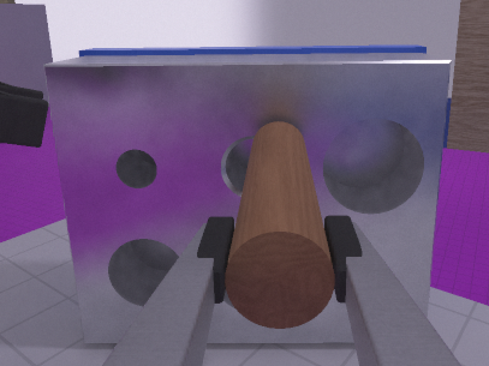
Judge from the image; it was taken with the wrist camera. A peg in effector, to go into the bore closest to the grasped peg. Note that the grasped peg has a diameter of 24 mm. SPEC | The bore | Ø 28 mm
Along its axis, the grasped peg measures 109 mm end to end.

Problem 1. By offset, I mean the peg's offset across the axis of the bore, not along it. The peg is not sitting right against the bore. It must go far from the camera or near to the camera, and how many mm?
Far from the camera, by 13.4 mm.

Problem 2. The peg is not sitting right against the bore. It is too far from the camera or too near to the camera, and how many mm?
Too near to the camera, by 13.4 mm.

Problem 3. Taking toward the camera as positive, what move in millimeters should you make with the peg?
-13.4 mm

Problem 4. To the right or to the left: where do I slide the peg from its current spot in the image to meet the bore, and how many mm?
To the left, 10.2 mm

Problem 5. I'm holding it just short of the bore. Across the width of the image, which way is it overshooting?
To the right.

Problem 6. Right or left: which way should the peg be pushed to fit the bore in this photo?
It should be pushed to the left.
